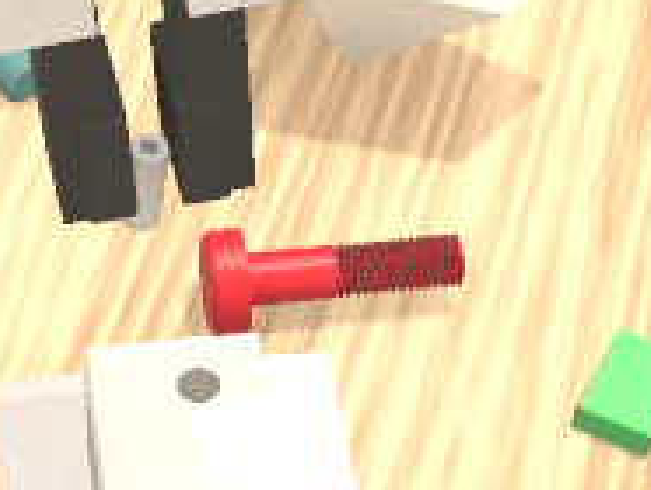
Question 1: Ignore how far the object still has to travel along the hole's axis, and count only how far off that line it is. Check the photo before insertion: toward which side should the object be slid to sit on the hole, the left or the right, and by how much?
The right, 11.0 mm

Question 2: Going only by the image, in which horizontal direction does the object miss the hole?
Leftward

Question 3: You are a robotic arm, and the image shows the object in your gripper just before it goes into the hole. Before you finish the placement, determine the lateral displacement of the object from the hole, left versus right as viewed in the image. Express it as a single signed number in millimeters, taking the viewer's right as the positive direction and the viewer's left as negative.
-11.0 mm

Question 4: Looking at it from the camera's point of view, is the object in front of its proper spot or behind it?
behind

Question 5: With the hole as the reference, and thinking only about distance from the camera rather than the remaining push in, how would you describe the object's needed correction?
Closer to the camera

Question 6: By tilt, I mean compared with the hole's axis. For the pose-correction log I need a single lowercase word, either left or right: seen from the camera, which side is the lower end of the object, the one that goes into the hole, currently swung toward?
left

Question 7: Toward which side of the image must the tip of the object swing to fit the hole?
Right
